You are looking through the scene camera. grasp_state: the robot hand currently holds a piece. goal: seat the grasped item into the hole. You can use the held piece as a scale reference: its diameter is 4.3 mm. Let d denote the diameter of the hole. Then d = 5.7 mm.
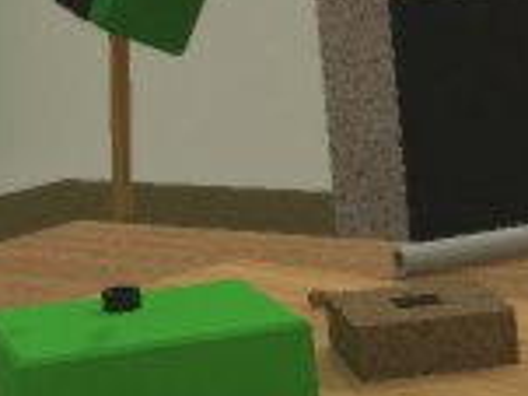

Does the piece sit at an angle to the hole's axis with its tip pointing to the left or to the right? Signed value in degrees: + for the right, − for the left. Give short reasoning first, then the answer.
Tip at [122, 216]
30 mm back along its center line: [120, 80]
If it were straight, that would be at [109, 76]
The difference has a component of 10.1 px to the right
At about 4.71 px/mm, that's 10.1 / 4.71 = 2.1 mm
Its top leans asin(2.1 / 30) = 4° that way, so its tip points to the left
Answer: -4
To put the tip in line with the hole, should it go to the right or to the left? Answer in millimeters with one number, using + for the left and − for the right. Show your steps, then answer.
Tip at [122, 216], hole at [120, 289]
Gap along the axis ≈ 15.9 mm
Pushed straight in, it lands at [129, 290]
Its miss has a component of 8.5 px to the right
Scale that way ≈ 4.67 px/mm
Offset = 8.5 / 4.67 = 1.8 mm
Answer: 1.8
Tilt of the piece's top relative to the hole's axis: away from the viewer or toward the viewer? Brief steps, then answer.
If it were straight, the piece would be seen about 80° from end-on
It's seen about 70° from end-on
Its top leans 80 - 70 = 10° toward the viewer, so its tip points away from the viewer
Answer: Toward
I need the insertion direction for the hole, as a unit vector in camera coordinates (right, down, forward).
[0.09, 1.00, 0.01]
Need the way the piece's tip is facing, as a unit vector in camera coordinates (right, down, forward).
[0.02, 0.98, 0.18]
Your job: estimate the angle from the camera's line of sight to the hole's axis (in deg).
78 degrees
